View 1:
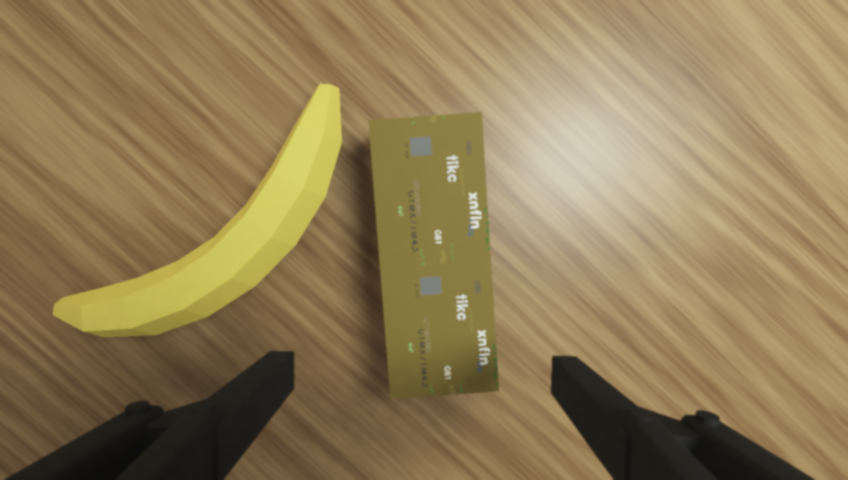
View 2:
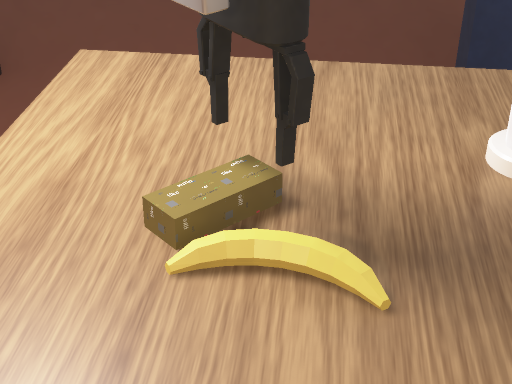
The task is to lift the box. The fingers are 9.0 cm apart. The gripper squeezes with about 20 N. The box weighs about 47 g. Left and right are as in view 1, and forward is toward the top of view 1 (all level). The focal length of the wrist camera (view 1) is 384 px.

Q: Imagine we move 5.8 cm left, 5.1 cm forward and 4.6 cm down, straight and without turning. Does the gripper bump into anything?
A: Yes

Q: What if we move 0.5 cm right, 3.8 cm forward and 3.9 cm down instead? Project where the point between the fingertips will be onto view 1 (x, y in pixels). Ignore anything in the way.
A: (434, 253)

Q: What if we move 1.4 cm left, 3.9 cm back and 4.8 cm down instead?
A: (394, 412)
